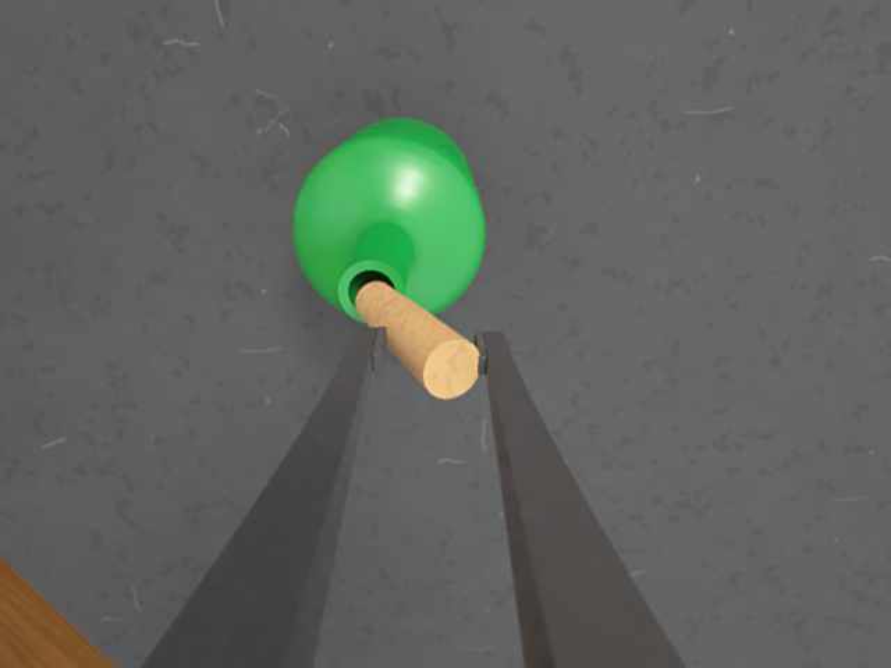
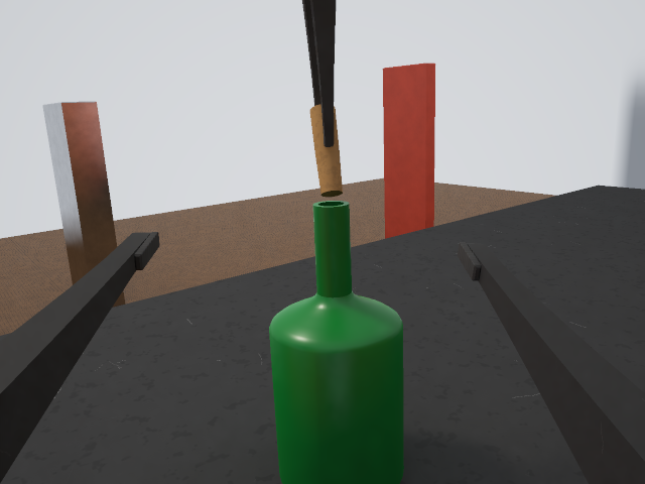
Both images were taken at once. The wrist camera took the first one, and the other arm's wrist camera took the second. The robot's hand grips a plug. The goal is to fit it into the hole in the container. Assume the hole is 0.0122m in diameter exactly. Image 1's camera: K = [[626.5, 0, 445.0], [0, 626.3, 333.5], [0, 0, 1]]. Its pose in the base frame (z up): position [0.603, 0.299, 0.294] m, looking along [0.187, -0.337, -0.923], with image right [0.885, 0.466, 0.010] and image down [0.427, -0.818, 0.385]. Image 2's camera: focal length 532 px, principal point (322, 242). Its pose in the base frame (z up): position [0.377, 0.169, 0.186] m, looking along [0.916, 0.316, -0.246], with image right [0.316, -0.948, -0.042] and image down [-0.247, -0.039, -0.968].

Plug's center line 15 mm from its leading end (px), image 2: (328, 163)
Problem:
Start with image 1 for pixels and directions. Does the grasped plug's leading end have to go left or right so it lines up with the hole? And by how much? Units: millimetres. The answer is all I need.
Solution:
1.4 mm left
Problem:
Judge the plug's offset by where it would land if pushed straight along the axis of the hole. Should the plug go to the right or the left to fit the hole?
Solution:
It should go to the left.
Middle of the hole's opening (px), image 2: (331, 203)
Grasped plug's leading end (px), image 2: (331, 193)
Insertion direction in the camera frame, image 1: [-0.01, -0.39, 0.92]
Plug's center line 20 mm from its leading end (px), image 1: (406, 329)
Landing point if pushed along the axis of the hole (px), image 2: (332, 203)
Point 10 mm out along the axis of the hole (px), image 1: (367, 306)
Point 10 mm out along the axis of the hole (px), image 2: (330, 182)
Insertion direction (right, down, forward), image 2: [0.04, 0.97, 0.25]
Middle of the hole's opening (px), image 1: (371, 292)
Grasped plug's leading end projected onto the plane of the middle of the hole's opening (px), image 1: (376, 295)
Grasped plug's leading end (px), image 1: (375, 301)
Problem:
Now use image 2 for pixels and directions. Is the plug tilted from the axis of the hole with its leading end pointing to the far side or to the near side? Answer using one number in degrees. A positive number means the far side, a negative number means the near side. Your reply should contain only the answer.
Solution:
-26
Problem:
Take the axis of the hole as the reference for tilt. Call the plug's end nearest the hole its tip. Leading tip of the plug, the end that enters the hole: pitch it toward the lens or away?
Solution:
Away
